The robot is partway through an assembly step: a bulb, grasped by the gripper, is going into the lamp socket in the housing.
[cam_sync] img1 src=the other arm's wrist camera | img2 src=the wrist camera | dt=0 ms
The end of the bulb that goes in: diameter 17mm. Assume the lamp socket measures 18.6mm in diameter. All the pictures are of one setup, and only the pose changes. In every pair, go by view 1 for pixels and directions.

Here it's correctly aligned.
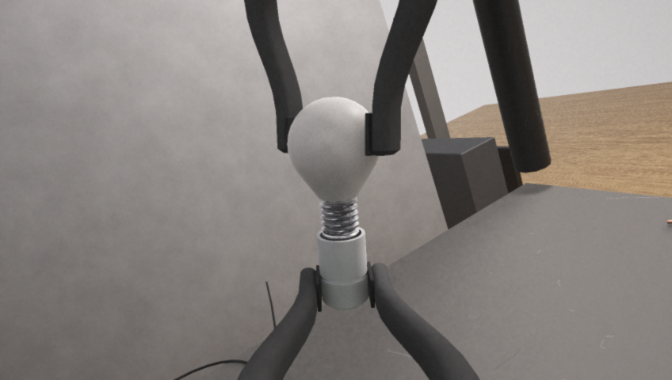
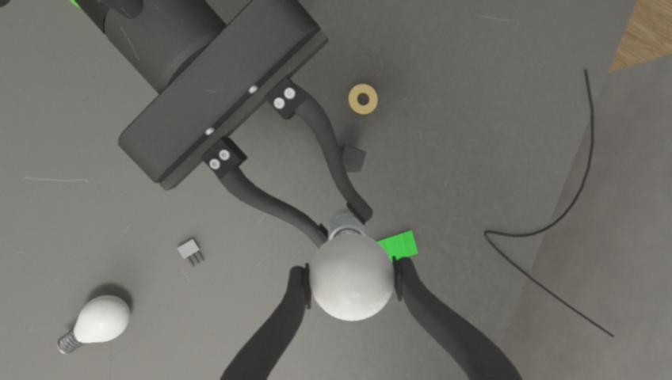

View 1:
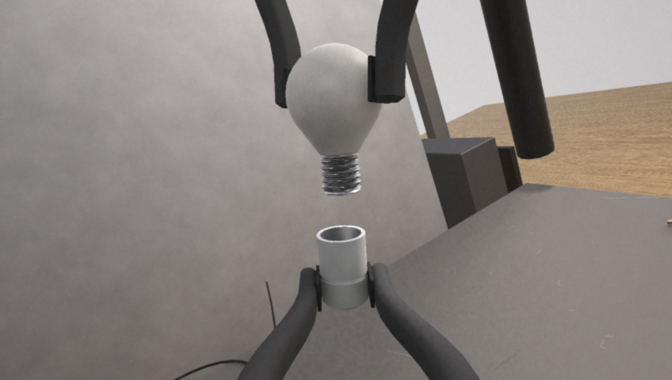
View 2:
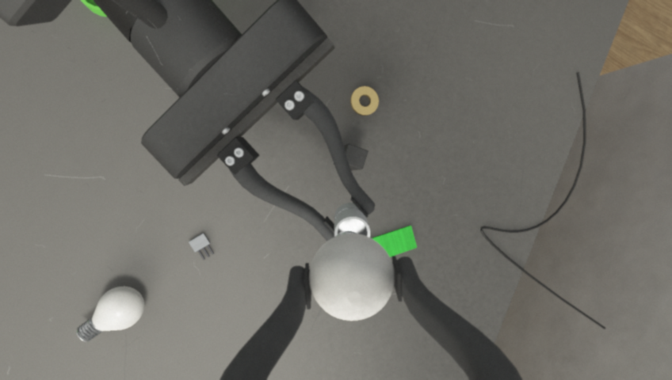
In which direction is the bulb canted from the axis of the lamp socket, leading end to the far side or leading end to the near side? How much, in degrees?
0 degrees

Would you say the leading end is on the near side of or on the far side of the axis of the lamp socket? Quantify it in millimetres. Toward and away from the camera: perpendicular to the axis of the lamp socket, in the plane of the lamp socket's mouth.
4 mm to the near side
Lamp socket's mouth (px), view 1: [340, 233]
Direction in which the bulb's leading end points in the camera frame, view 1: [0.07, 0.97, 0.24]
